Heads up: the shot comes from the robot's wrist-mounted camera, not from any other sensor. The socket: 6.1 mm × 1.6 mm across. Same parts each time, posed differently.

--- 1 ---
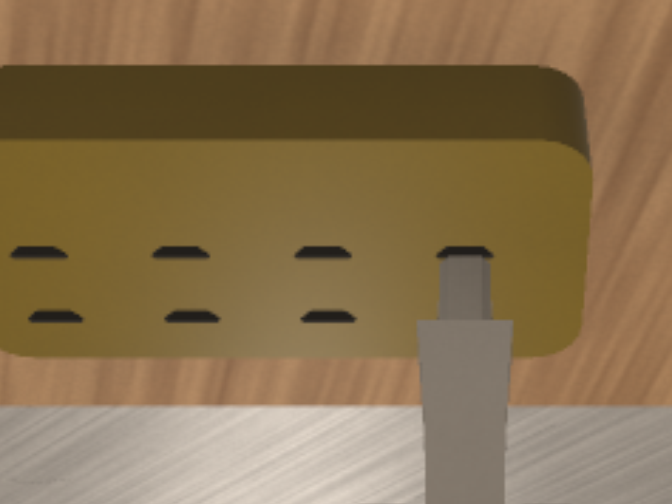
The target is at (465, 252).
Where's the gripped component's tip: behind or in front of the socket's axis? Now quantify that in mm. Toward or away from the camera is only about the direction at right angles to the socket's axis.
0 mm
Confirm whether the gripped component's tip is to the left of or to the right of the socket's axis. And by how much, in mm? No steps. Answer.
0 mm

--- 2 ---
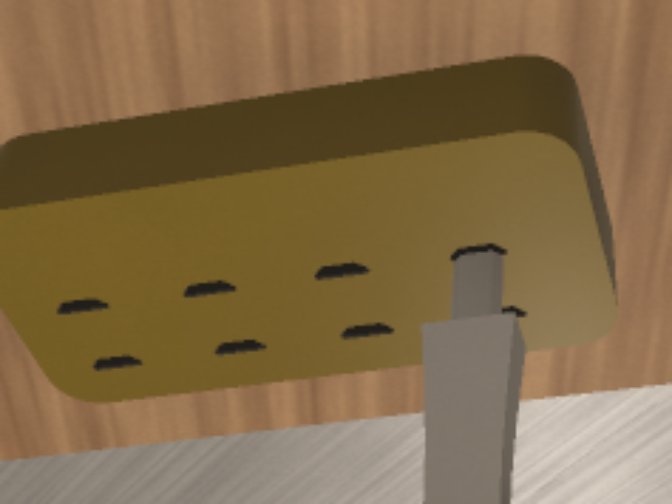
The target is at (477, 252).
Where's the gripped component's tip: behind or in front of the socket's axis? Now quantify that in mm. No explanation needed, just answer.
0 mm
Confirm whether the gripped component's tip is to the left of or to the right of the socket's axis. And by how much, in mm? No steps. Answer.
0 mm

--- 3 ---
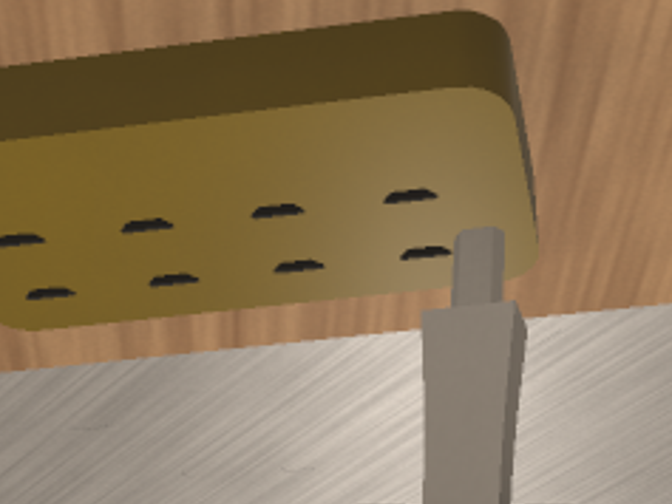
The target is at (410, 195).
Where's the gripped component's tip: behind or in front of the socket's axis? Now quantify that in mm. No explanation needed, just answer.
In front, 6 mm
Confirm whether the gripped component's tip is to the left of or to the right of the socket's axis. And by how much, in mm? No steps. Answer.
Right, 8 mm

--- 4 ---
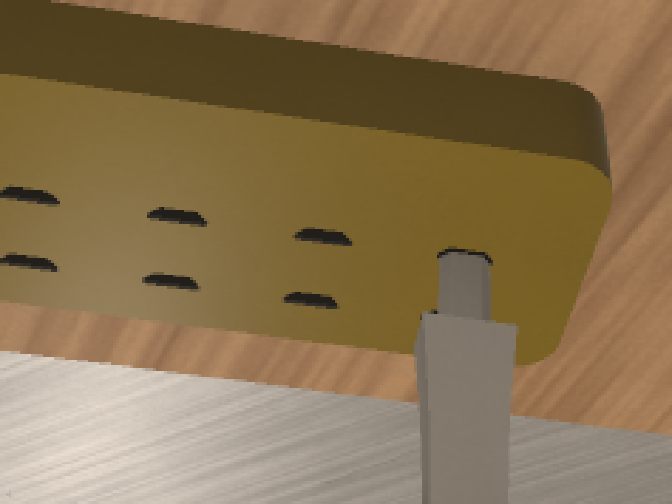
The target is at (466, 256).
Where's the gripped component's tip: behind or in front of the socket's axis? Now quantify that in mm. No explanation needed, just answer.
0 mm
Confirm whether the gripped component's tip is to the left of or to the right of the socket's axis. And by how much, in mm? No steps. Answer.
0 mm

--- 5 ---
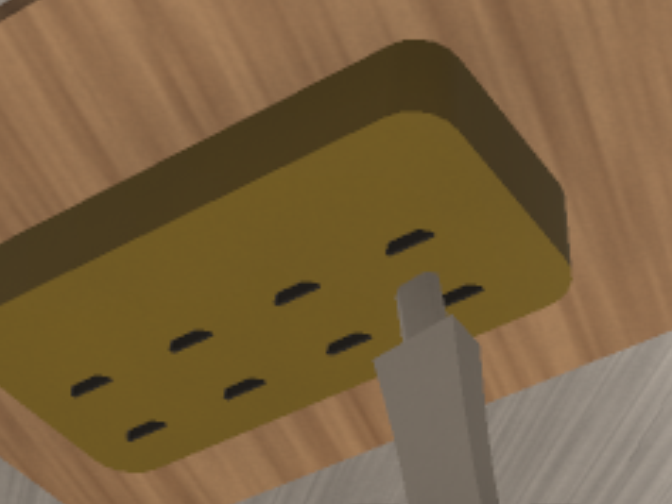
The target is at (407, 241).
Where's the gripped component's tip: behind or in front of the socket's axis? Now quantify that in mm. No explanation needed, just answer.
Behind, 3 mm
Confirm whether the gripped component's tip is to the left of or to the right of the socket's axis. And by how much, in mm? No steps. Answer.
Right, 1 mm

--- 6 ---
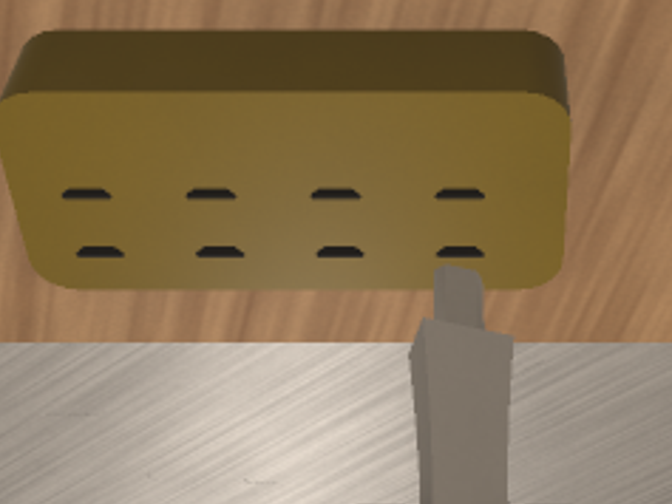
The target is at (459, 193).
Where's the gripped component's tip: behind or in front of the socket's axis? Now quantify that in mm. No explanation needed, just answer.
In front, 7 mm
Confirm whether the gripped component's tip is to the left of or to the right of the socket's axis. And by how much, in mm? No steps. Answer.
0 mm

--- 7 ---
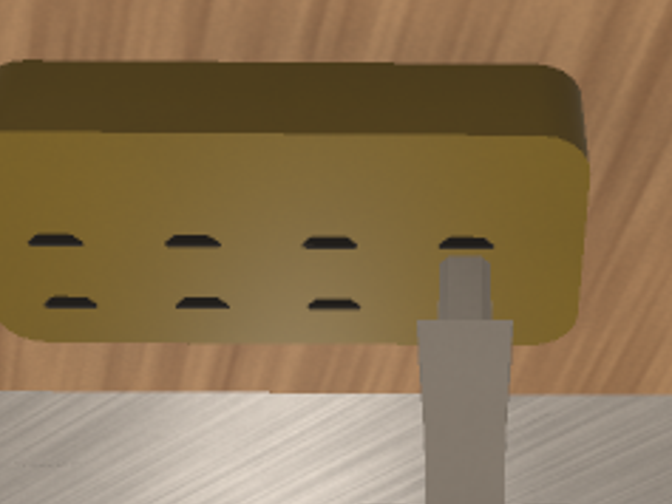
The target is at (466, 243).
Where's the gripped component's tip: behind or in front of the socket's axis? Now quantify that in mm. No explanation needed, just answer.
In front, 3 mm
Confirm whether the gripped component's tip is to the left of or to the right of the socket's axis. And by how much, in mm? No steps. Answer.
0 mm

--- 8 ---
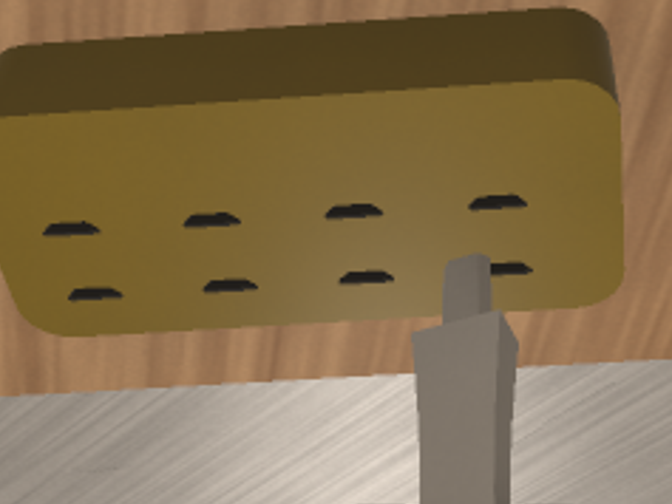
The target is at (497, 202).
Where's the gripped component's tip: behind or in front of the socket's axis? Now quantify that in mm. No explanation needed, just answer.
Behind, 6 mm
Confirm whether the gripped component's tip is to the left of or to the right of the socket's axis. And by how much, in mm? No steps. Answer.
Left, 4 mm
